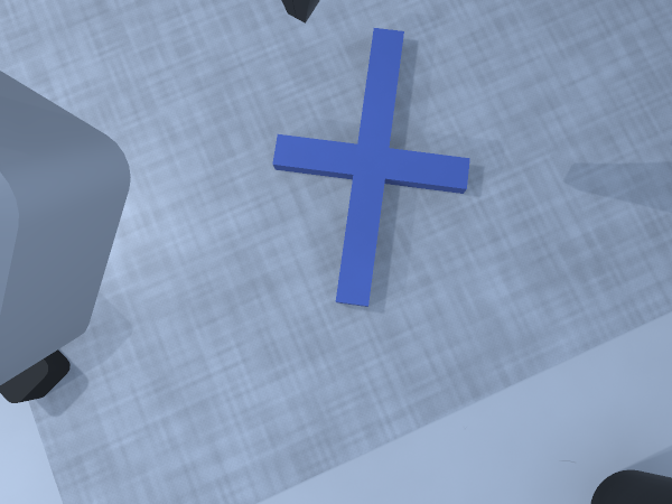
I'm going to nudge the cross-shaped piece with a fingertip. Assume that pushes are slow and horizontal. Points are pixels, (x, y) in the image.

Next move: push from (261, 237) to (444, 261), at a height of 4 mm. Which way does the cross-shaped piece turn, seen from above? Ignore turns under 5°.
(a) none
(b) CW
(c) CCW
c
